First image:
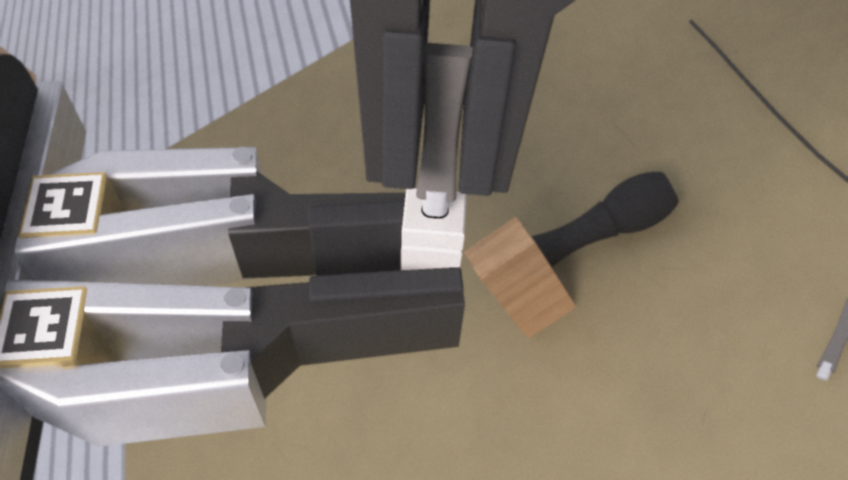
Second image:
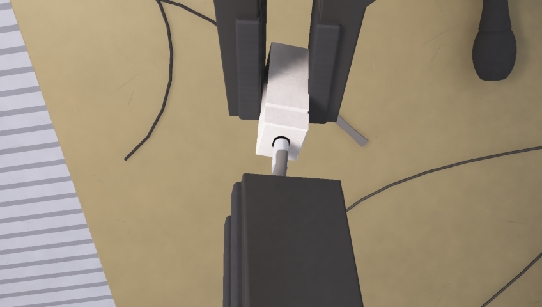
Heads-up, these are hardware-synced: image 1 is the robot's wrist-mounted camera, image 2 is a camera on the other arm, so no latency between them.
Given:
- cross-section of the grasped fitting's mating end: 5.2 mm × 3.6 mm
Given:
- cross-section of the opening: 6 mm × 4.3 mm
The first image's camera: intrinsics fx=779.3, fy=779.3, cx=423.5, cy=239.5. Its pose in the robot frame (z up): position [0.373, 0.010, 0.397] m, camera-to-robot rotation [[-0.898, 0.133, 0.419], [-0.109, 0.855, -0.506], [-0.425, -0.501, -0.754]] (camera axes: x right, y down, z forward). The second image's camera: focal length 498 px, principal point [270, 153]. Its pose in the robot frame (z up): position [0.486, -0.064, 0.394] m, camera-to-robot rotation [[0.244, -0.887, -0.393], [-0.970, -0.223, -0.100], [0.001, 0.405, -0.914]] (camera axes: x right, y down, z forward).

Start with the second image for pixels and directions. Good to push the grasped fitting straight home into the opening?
Yes. It's lined up and straight, so push it straight in.
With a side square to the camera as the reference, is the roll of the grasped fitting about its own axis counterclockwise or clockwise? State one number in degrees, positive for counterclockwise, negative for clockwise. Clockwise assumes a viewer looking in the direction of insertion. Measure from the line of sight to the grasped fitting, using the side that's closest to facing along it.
-9
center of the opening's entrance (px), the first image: [435, 210]
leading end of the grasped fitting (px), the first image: [435, 209]
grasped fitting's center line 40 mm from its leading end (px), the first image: [446, 70]
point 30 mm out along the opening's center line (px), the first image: [443, 112]
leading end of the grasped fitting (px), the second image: [281, 144]
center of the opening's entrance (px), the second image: [281, 143]
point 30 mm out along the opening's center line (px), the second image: [274, 247]
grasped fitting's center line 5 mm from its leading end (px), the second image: [280, 159]
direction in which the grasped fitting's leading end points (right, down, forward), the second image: [0.06, -0.78, 0.63]
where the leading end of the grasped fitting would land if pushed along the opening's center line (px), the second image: [281, 143]
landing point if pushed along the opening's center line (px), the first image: [435, 210]
